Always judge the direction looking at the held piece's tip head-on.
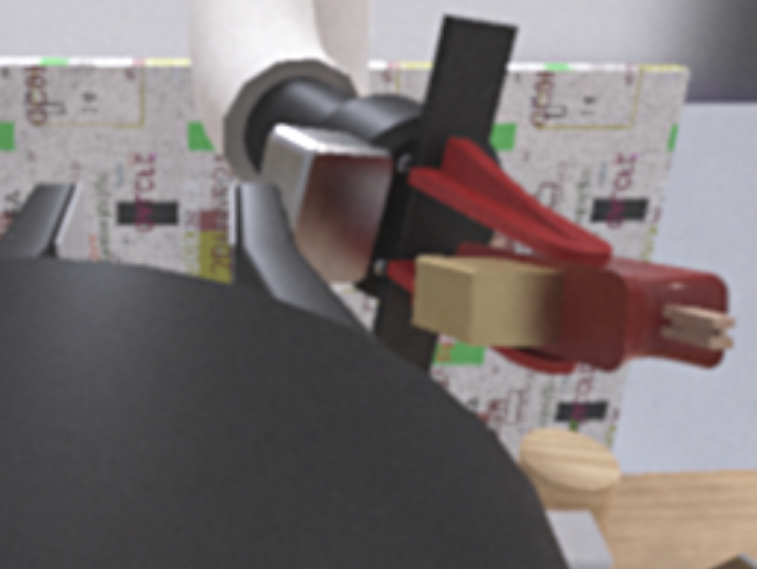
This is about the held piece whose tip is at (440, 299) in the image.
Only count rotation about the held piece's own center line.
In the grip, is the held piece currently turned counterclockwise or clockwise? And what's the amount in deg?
Counterclockwise, 15°
